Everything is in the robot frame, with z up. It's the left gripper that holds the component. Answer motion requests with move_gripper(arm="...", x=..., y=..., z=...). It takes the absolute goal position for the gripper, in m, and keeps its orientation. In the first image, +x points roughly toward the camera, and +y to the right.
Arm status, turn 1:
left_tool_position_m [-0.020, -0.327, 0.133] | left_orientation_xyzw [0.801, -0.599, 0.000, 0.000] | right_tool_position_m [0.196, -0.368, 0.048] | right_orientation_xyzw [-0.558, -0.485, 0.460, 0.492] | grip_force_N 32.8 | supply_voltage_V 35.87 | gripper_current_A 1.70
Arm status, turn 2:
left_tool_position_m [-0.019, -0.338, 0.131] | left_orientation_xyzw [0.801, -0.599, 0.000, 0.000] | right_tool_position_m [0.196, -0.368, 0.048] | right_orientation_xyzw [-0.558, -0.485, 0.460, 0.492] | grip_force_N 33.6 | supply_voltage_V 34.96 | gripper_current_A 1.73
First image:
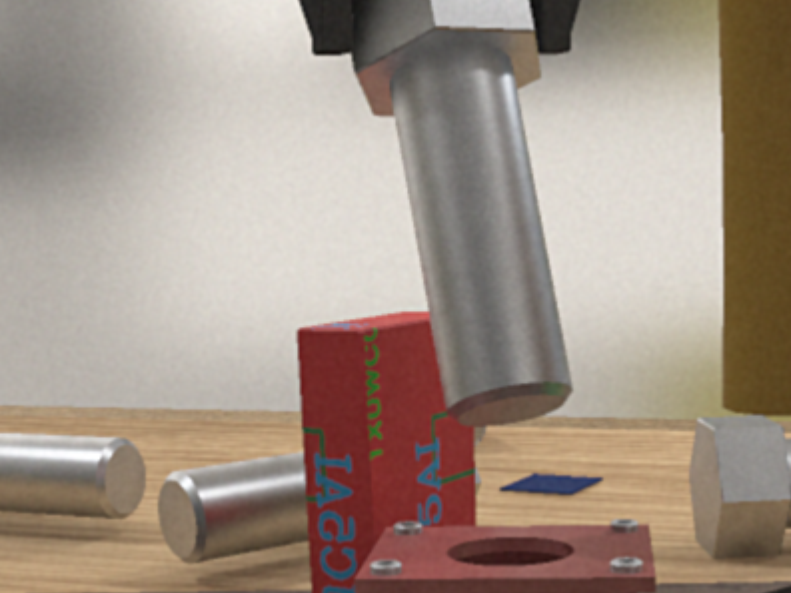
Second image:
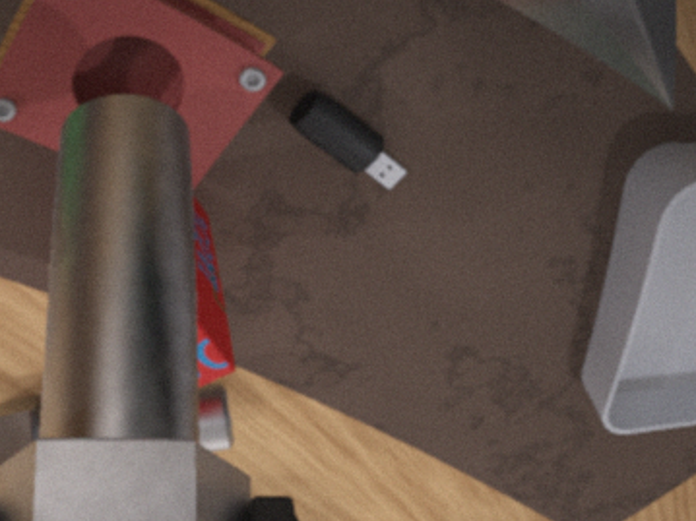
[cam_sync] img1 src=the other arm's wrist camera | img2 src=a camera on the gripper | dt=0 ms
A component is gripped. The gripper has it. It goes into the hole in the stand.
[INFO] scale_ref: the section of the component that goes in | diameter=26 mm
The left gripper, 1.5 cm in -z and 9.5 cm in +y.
move_gripper(arm="left", x=-0.019, y=-0.243, z=0.116)

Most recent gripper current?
1.73 A
